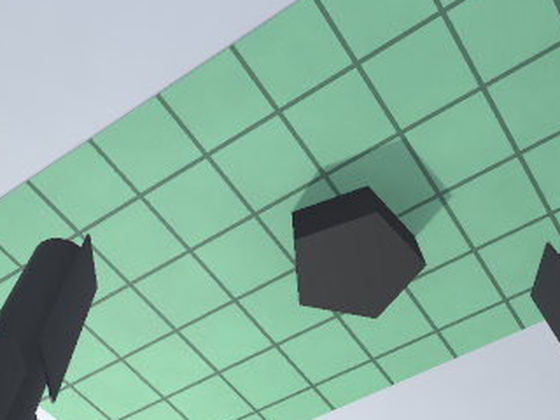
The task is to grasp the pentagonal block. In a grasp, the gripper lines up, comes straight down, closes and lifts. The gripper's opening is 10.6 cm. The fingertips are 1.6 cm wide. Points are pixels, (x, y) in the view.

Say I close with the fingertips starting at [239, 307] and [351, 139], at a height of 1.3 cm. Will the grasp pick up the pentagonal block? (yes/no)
no
